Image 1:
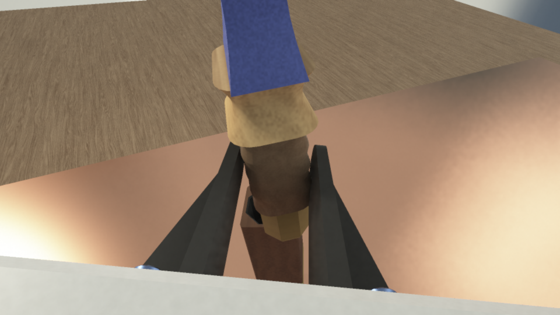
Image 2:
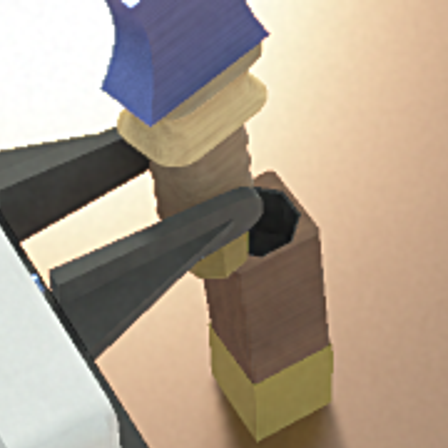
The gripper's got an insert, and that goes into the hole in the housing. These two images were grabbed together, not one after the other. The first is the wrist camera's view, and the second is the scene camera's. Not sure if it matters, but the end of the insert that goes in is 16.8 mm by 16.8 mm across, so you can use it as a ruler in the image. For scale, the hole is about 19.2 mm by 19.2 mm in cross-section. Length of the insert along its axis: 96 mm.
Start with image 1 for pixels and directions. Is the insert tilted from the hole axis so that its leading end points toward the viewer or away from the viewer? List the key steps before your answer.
If it were straight, the insert would be seen about 38° from end-on
It's seen about 39° from end-on
Its back end leans 39 - 38 = 1° away from the viewer, so its leading end points toward the viewer
Answer: toward

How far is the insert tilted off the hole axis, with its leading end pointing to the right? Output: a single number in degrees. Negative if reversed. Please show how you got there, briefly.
Leading end at (286, 222)
50 mm back along its center line: (266, 102)
If it were straight, that would be at (270, 104)
The difference has a component of 4.0 px to the left
At about 3.8 px/mm, that's 4.0 / 3.8 = 1.1 mm
Its back end leans asin(1.1 / 50) = 1° that way, so its leading end points to the right
Answer: 1

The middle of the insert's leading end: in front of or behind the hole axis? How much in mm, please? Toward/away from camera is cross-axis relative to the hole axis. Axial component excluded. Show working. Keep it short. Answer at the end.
Image 1: leading end at (286, 222), hole at (270, 204)
Image 2: leading end at (212, 253), hole at (255, 221)
Let g be the gap along the axis, d the offset away from image 1's camera, and s the offset to the right in image 1
s ≈ 5.2 mm
In image 1 it looks -7.7 mm out along the axis: 0.66 g + 0.75 d - 0.02 s = -7.7
In image 2 it looks -10.8 mm across the axis (right is positive): 0.82 d + 0.58 s = -10.8
Solving: g = 7.6 mm, d = -16.8 mm
Answer: in front, 16.8 mm
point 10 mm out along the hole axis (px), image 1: (267, 188)
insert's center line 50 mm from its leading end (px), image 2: (191, 102)
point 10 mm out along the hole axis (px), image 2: (252, 194)
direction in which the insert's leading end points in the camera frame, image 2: [0.05, 0.51, 0.86]
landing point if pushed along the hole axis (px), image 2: (215, 273)
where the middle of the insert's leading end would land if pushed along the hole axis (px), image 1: (288, 235)
